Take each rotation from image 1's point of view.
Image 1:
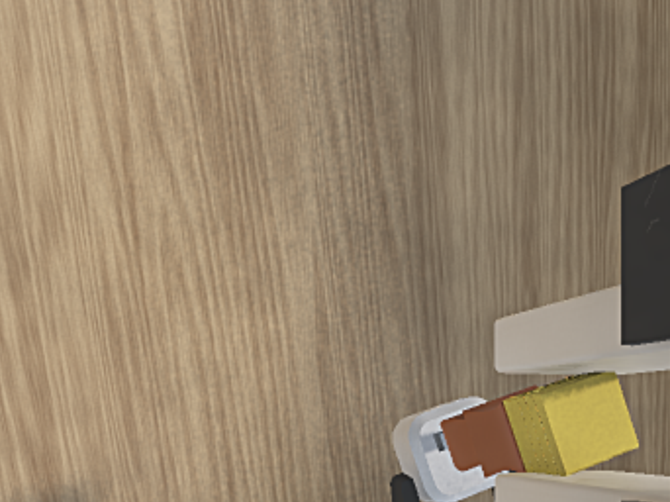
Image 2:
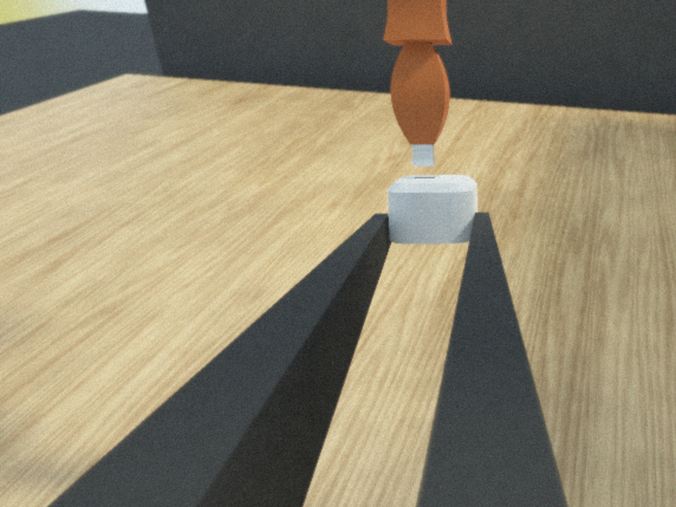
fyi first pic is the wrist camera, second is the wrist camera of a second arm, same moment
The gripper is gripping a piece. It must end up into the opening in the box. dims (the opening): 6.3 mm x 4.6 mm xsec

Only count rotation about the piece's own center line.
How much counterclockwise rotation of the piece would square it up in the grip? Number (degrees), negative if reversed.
-19
